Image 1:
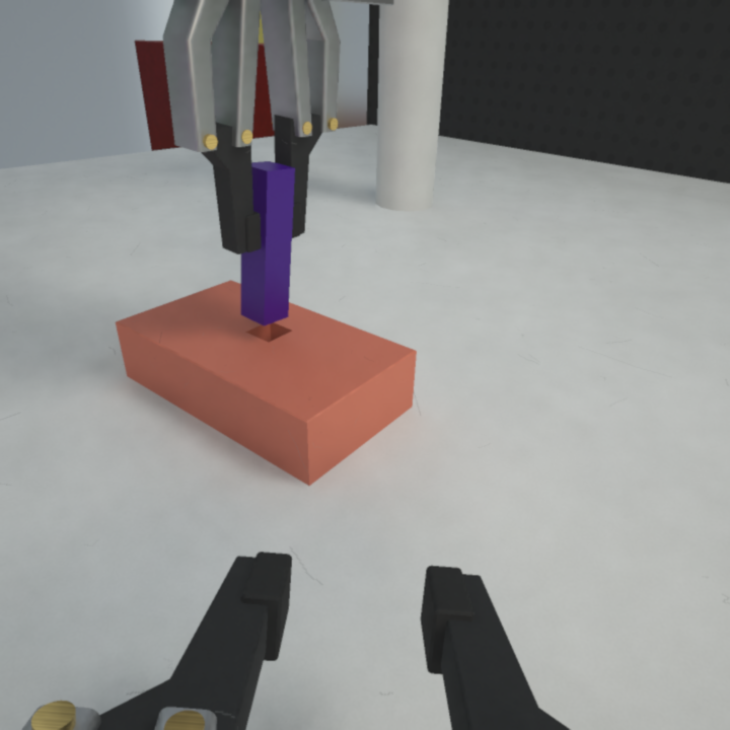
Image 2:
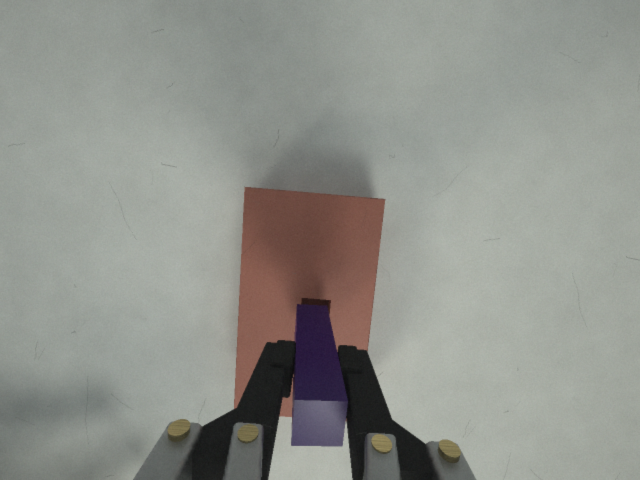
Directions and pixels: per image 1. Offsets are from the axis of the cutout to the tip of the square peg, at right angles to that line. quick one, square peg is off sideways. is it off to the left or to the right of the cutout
to the left
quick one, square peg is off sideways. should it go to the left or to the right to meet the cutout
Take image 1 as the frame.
to the right
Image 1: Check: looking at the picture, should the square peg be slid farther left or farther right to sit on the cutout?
Farther right
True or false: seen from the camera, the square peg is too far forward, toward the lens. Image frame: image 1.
True
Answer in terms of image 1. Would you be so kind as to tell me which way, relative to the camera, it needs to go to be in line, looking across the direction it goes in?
Away from the camera
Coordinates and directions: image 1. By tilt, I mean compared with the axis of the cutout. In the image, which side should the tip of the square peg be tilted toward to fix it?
Right
